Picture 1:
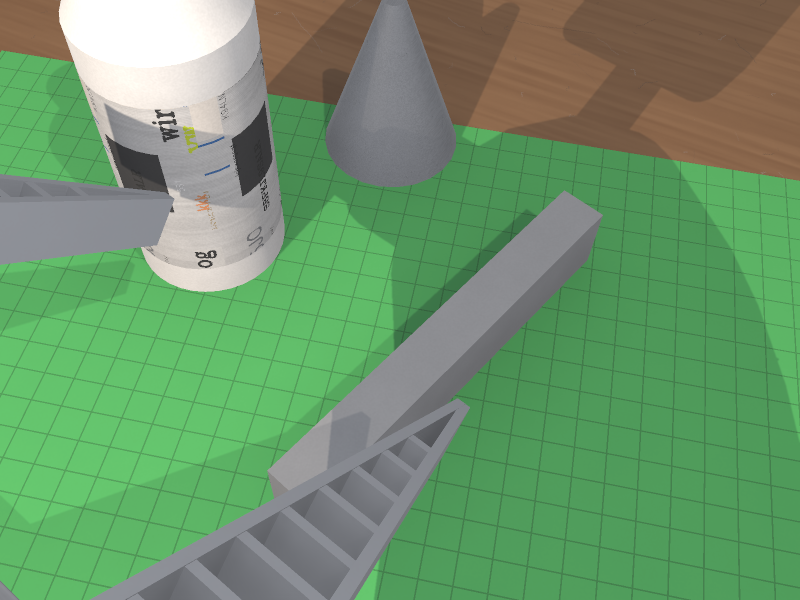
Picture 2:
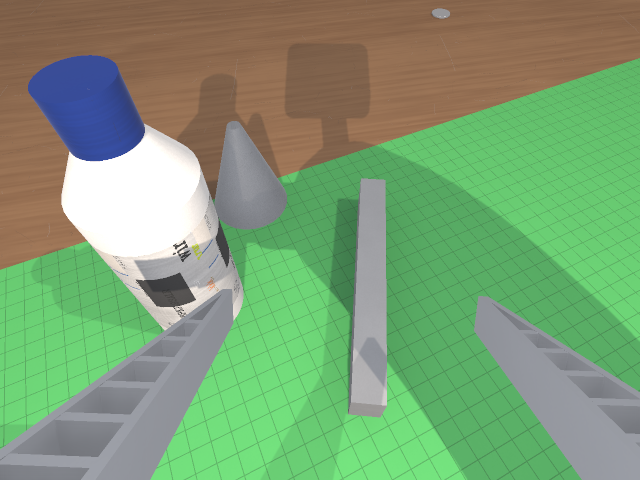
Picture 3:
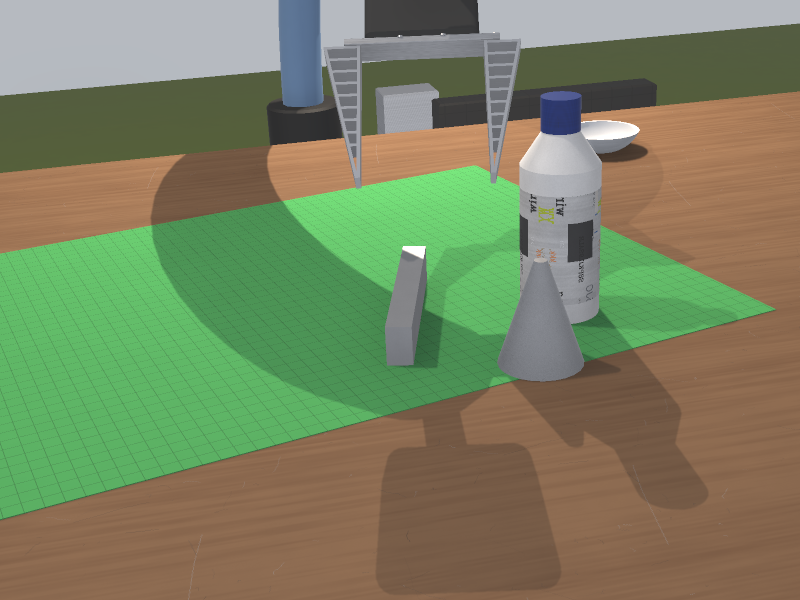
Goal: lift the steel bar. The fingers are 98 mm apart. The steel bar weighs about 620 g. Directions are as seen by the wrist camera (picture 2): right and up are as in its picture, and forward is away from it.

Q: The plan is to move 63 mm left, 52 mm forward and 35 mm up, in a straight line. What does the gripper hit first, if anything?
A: The bottle
